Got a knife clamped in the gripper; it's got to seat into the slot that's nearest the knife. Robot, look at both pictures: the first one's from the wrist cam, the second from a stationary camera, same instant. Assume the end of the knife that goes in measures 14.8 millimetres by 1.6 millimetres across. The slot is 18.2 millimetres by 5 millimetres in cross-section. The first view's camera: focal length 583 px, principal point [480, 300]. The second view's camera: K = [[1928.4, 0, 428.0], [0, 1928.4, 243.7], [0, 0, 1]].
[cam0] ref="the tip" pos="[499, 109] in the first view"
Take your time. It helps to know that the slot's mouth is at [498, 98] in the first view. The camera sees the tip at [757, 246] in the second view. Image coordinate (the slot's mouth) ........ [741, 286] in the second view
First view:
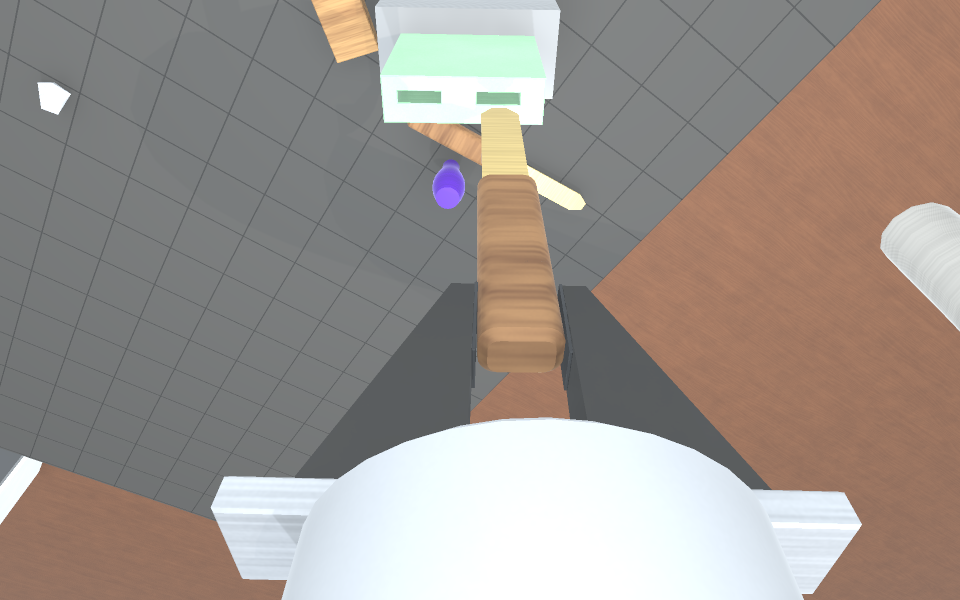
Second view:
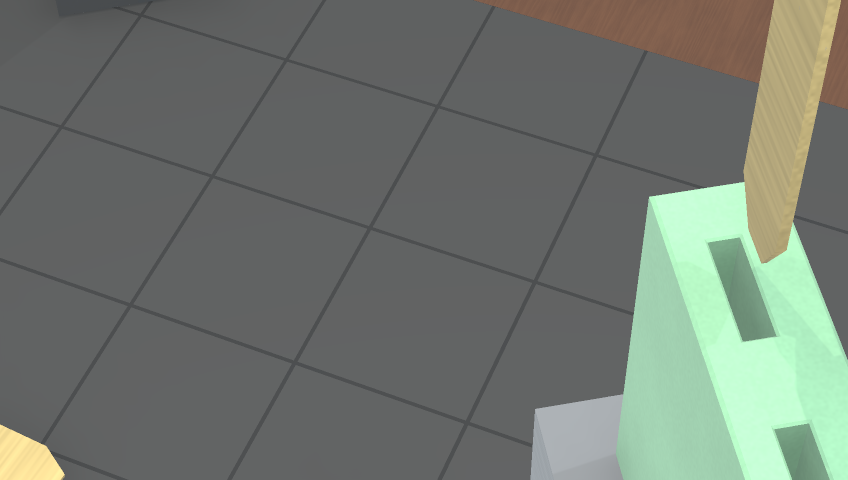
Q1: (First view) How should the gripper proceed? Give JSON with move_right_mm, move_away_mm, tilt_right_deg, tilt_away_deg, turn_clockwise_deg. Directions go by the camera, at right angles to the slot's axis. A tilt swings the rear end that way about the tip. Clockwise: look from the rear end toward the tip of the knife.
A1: {"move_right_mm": -0.1, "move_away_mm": -1.2, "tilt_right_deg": -1, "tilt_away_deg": 0, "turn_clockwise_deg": 0}
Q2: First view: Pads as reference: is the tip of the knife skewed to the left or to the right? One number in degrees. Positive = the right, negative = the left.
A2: -1
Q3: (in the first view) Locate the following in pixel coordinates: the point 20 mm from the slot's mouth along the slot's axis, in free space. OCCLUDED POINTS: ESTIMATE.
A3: [499, 115]
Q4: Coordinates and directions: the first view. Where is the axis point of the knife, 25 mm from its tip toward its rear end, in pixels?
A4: [501, 131]
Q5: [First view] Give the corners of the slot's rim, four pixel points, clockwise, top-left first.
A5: [476, 92], [520, 93], [519, 105], [476, 104]
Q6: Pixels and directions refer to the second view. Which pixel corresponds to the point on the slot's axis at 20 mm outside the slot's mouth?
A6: [759, 199]
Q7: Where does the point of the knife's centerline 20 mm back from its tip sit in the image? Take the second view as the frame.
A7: [776, 152]
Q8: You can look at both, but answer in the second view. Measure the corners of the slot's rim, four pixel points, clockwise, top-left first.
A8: [707, 240], [740, 235], [776, 334], [743, 340]
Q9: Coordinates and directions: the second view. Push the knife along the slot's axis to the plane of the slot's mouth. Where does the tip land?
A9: [749, 284]
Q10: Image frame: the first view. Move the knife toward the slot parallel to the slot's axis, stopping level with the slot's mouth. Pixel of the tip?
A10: [498, 101]
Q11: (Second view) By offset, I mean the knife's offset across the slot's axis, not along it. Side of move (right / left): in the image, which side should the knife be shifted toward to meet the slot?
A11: Left
